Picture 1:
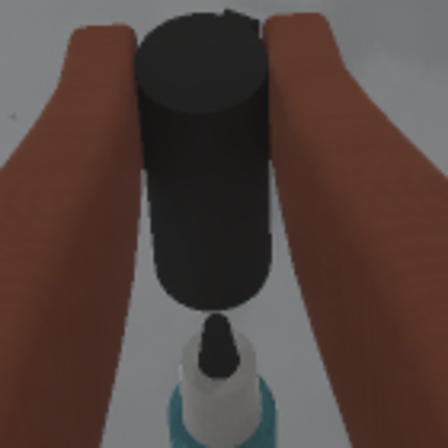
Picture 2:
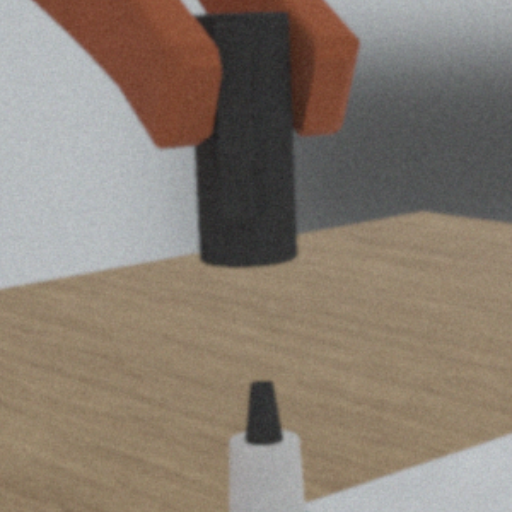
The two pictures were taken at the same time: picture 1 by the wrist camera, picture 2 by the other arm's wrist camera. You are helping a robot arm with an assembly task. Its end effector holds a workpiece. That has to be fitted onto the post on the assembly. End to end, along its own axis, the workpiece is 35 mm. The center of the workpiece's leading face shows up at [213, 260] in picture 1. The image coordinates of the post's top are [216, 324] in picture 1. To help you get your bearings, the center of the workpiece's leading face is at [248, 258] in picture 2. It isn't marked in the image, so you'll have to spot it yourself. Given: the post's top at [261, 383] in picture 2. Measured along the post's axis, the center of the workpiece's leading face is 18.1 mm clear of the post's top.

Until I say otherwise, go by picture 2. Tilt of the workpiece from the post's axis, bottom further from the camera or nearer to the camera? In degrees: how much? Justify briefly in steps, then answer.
If it were straight, the workpiece would be seen about 79° from end-on
It's seen about 79° from end-on
Its upper end leans 79 - 79 = 0°
So: 0°
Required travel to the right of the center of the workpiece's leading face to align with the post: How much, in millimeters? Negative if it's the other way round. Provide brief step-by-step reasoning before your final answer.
Bottom at [248, 258], post at [261, 383]
Gap along the axis ≈ 18.1 mm
Pushed straight on, it lands at [254, 379]
Its miss has a component of 7.5 px to the left
Scale that way ≈ 6.84 px/mm
Offset = 7.5 / 6.84 = 1.1 mm
So: 1.1
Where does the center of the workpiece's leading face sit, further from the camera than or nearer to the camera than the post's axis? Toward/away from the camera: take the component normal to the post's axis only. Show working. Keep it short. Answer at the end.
Picture 2: bottom at [248, 258], post at [261, 383]
Picture 1: bottom at [213, 260], post at [216, 324]
Let g be the gap along the axis, d the offset away from picture 2's camera, and s the offset to the right in picture 2
s ≈ -1.1 mm
In picture 2 it looks 18.1 mm out along the axis: 0.96 g + 0.26 d = 18.1
In picture 1 it looks 7.3 mm out along the axis: 0.53 g - 0.78 d + 0.34 s = 7.3
Solving: g = 18.2 mm, d = 2.5 mm
So: further
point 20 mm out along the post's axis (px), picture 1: [211, 232]
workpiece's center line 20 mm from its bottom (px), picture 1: [206, 155]
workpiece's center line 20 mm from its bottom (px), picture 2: [243, 121]
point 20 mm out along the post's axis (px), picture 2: [256, 248]
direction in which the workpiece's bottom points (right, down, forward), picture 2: [0.03, 0.99, 0.15]
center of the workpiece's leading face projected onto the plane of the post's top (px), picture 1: [217, 343]
